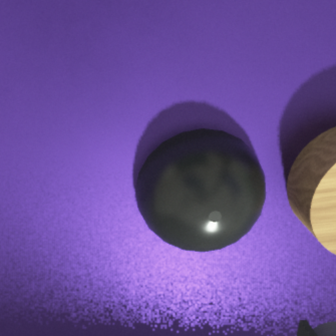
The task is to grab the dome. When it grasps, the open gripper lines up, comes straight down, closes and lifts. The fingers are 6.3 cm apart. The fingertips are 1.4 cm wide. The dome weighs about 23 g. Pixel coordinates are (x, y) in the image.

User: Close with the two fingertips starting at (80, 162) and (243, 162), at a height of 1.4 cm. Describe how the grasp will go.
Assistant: A finger hits the dome on the way in.
